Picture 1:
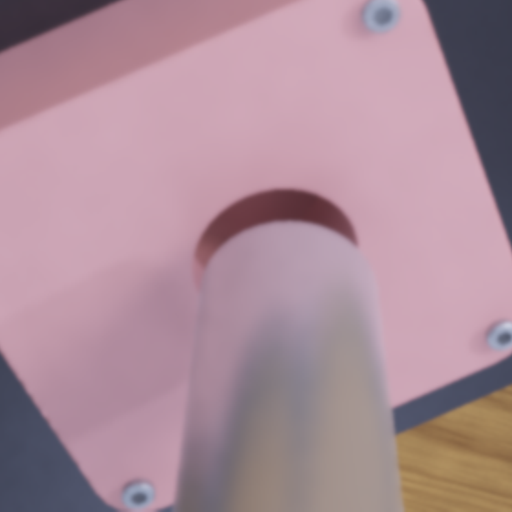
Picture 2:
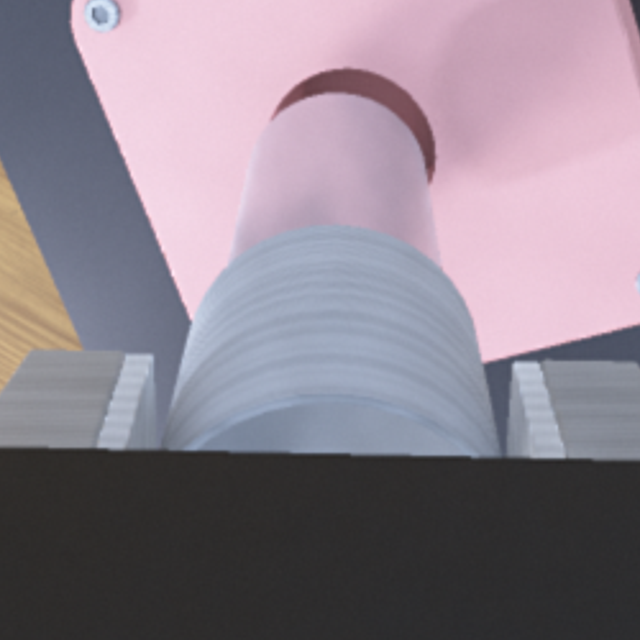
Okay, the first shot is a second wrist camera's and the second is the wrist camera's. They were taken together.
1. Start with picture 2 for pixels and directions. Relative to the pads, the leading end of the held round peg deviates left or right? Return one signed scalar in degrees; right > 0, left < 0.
0
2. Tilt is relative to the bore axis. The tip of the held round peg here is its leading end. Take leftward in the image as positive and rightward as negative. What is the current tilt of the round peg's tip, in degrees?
11°
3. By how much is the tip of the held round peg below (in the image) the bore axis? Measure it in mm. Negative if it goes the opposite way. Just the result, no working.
1
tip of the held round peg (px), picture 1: (288, 296)
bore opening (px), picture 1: (276, 261)
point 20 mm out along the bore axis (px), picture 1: (305, 357)
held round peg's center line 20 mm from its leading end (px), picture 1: (288, 407)
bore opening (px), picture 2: (350, 153)
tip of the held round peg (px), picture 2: (336, 180)
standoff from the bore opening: 9 mm
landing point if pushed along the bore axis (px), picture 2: (350, 159)
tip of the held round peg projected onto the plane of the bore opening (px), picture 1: (276, 255)
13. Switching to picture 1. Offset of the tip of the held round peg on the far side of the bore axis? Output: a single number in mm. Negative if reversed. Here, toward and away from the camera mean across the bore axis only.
-1
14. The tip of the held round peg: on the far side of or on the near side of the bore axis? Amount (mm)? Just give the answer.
near side, 1 mm
